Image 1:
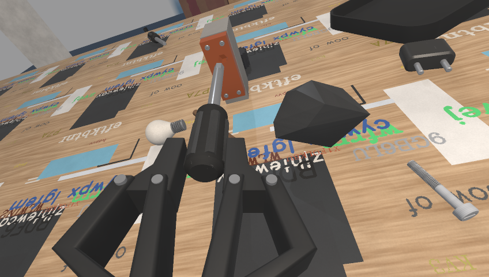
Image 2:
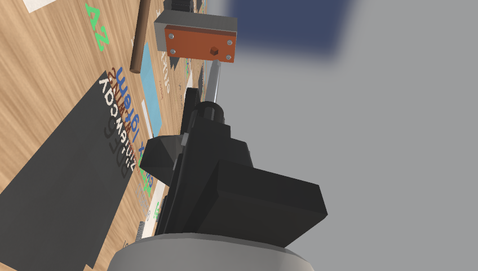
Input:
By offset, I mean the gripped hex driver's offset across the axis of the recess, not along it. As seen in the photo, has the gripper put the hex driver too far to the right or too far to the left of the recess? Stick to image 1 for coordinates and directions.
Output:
It has put it too far to the left.
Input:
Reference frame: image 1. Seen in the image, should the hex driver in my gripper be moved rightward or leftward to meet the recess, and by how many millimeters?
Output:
Rightward, 2 mm
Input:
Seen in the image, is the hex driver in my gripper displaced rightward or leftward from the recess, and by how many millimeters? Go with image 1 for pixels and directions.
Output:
Leftward, 2 mm
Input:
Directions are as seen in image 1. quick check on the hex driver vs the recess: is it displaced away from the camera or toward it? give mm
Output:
toward the camera, 4 mm
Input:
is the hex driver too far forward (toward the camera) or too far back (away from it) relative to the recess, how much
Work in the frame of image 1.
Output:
too far forward, 4 mm
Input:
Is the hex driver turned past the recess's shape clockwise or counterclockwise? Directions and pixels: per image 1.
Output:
clockwise
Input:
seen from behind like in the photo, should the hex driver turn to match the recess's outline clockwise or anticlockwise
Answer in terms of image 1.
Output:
anticlockwise
